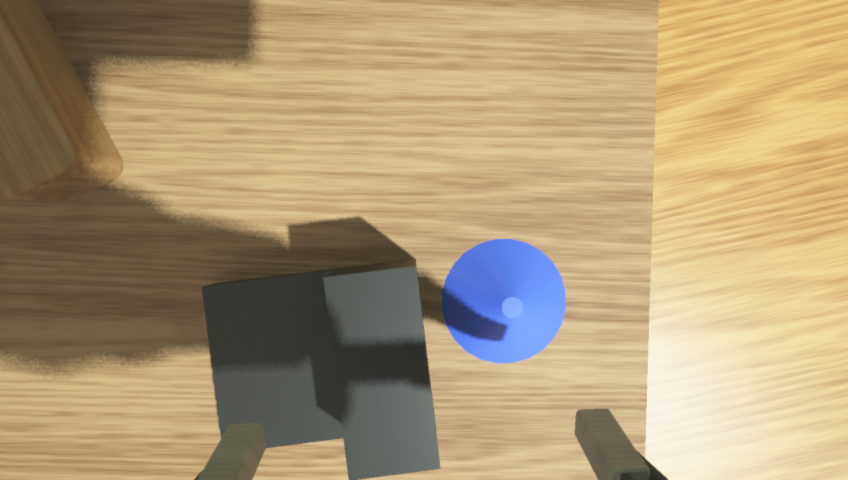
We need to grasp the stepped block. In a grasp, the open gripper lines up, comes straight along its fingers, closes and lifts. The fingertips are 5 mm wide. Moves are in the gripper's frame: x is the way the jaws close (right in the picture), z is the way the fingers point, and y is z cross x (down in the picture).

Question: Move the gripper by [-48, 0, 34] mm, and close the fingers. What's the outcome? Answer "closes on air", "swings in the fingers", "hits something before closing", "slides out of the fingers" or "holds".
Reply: hits something before closing
